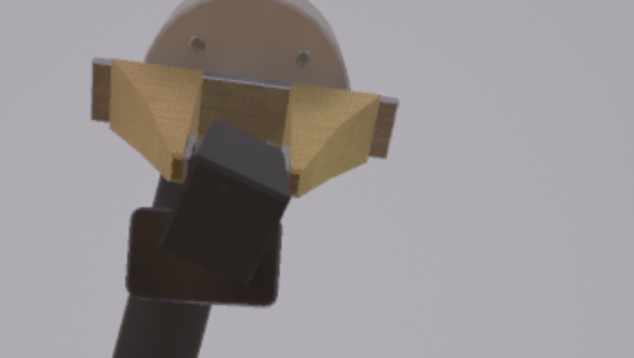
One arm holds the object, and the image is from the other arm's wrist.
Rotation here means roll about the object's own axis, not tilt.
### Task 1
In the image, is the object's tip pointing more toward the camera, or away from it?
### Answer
toward
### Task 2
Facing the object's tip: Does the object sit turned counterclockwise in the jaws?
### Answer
no
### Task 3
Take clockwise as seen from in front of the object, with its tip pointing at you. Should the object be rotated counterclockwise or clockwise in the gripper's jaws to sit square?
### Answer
counterclockwise
